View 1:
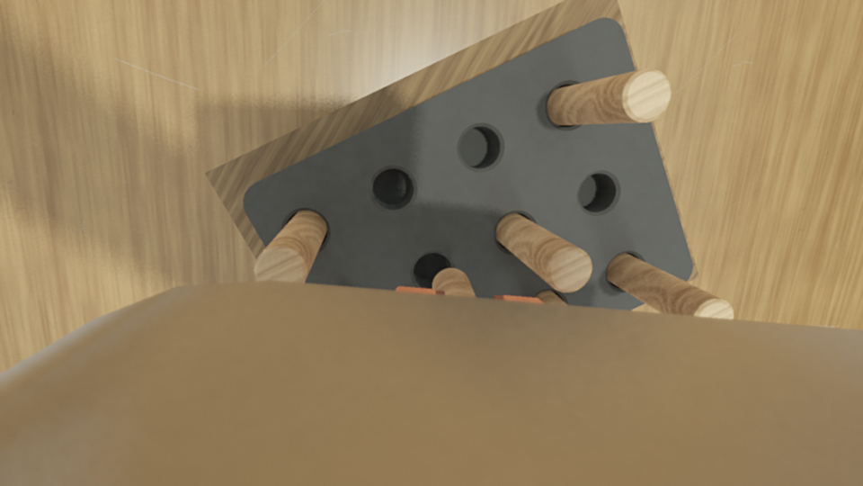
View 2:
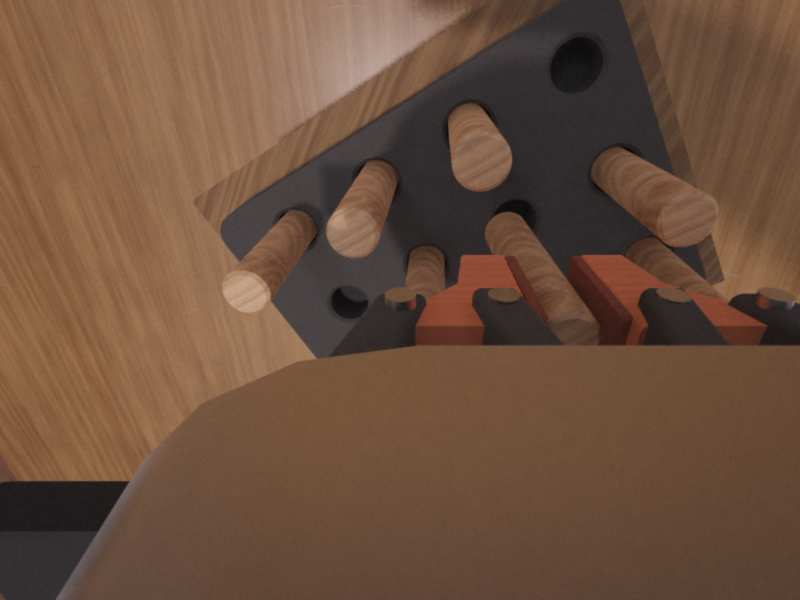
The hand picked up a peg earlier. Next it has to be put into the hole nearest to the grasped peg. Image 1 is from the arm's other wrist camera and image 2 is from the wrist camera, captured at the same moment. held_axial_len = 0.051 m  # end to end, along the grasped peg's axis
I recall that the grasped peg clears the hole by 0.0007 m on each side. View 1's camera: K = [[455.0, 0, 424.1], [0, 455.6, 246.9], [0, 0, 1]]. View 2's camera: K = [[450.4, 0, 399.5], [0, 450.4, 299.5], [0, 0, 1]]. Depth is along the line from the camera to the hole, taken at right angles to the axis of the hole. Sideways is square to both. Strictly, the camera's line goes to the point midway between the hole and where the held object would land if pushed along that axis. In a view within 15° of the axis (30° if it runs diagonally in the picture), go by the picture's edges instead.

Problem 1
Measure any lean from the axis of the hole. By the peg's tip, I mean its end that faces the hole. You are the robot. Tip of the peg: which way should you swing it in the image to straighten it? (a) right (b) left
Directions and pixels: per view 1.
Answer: b

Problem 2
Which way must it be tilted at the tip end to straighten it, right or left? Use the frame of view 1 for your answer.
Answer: left

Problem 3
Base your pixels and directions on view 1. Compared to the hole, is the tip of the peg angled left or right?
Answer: Right.

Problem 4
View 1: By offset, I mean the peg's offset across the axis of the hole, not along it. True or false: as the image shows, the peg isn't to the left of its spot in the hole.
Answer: True

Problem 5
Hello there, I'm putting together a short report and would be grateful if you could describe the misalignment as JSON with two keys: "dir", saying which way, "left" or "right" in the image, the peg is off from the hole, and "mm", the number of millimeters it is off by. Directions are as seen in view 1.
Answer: {"dir": "right", "mm": 3.0}

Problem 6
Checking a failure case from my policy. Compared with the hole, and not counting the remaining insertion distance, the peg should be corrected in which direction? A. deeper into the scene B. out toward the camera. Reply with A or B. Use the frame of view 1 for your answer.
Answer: B
